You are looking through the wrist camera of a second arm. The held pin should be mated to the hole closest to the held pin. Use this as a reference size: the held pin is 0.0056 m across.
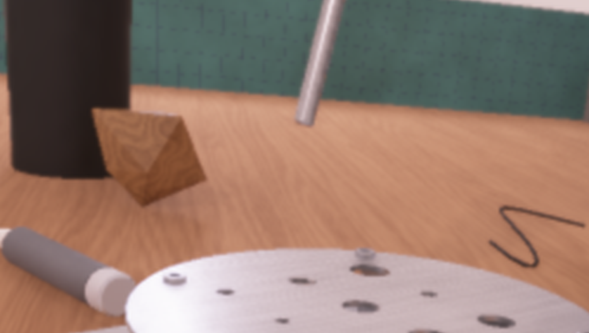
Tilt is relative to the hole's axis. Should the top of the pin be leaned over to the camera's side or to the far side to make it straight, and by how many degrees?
To the camera's side, 14 degrees.
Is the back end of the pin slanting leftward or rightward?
It slants rightward.
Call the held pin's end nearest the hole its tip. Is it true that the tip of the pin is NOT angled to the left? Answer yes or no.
no
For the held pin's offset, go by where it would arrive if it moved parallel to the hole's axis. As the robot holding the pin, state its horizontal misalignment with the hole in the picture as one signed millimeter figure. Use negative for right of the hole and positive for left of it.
+2.5 mm
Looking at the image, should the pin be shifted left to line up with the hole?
No
